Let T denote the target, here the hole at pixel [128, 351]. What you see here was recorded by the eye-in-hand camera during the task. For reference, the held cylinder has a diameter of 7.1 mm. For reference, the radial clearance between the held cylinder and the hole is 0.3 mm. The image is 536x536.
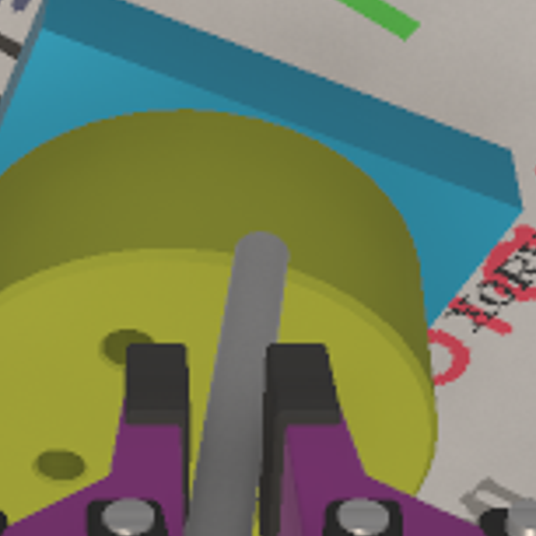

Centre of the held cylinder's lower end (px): (261, 253)
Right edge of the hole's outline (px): (155, 352)
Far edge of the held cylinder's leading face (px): (259, 274)
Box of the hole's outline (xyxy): [102, 332, 155, 369]
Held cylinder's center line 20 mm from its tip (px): (246, 351)
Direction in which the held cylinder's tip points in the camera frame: [0.16, -0.63, 0.76]
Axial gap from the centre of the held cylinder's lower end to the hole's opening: 0.25 cm
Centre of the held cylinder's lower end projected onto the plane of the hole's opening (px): (261, 241)
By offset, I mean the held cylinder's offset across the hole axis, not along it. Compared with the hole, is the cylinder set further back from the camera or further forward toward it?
Further forward
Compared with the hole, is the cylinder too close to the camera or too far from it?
Too close
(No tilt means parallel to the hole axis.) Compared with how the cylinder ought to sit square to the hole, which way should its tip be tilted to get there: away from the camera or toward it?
Toward it
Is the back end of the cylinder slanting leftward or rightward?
It slants leftward.
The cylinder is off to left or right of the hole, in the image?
Right
